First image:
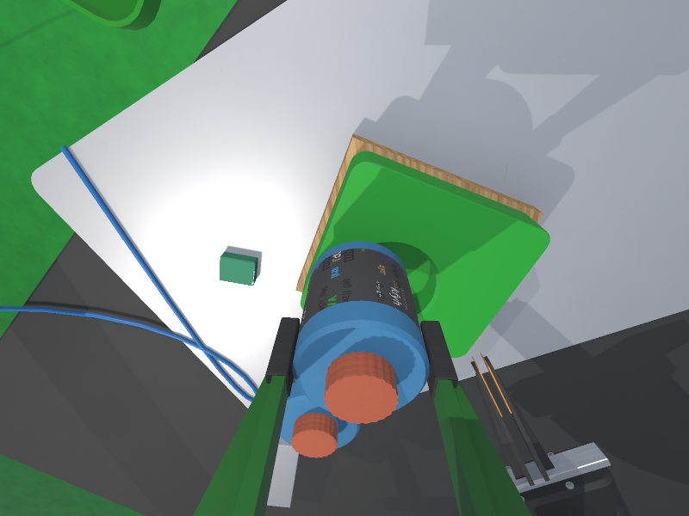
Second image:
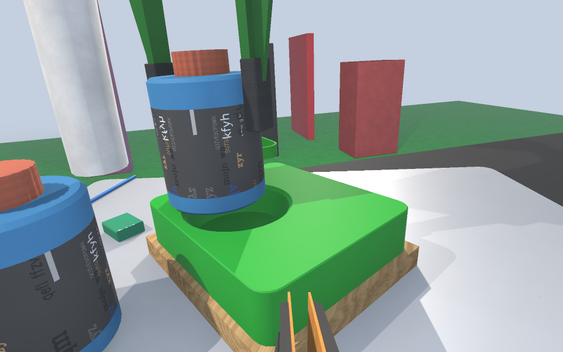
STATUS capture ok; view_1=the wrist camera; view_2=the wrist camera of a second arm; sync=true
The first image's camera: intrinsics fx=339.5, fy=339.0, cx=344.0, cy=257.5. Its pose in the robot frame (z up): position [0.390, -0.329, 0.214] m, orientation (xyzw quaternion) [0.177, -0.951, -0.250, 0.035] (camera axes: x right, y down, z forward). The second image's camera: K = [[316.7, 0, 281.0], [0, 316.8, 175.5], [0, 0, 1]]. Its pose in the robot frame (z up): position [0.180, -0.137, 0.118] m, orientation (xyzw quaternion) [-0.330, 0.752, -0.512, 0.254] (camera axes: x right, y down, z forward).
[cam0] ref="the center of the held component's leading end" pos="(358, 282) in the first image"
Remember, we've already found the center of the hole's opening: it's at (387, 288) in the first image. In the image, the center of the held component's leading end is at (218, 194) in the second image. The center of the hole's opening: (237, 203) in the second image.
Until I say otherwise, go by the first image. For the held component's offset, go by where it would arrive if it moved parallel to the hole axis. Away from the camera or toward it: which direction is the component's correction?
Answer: Away from the camera.
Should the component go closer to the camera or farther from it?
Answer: Farther
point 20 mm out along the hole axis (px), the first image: (390, 308)
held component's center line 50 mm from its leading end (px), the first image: (359, 340)
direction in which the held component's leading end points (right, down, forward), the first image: [0.02, -0.50, 0.87]
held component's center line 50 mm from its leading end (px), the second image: (208, 114)
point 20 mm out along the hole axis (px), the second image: (234, 171)
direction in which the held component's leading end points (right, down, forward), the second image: [0.05, 0.93, 0.36]
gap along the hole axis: 1.0 mm
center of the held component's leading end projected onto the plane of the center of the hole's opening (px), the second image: (218, 195)
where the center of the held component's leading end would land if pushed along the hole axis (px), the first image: (358, 281)
